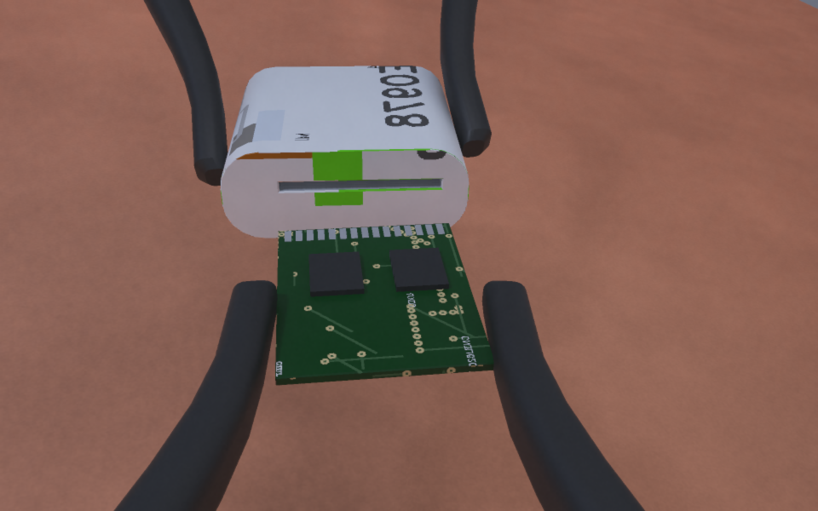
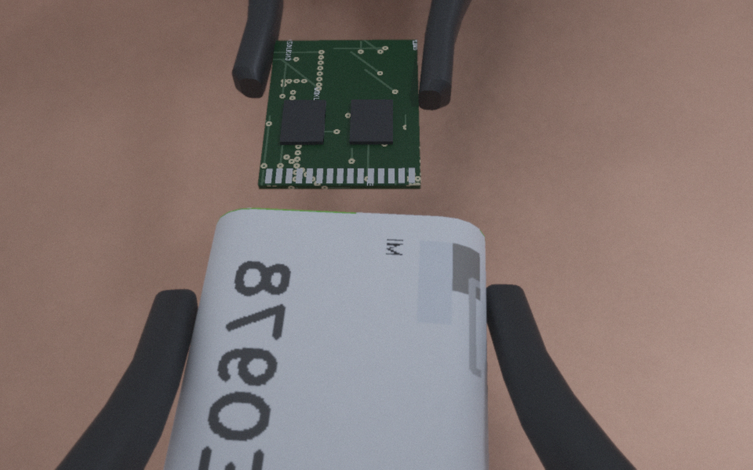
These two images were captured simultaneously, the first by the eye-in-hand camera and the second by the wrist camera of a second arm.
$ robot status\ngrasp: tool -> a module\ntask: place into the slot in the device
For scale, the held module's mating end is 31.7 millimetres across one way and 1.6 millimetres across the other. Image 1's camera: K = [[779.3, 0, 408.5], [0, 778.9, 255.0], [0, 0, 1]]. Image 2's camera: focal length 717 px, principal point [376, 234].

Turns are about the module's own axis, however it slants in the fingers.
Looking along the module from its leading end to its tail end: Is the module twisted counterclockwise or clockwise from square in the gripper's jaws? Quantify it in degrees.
0.0 deg
